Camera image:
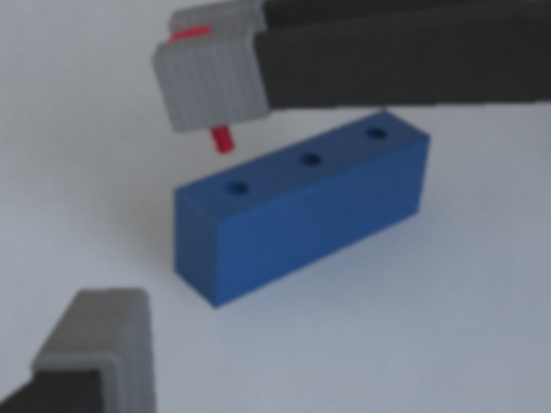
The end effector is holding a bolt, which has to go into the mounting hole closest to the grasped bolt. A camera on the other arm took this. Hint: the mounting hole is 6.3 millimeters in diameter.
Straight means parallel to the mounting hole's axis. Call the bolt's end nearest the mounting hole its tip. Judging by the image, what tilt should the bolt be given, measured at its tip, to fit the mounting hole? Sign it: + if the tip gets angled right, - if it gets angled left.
-19°
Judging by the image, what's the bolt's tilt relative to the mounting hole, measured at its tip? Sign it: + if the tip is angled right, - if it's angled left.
19°
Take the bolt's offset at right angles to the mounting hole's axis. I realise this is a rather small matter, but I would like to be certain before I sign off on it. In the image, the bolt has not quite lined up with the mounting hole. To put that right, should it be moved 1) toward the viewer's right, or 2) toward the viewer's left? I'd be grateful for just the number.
1
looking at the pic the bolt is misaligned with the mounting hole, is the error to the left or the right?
to the left
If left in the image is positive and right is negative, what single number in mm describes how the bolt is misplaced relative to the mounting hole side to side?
+3 mm
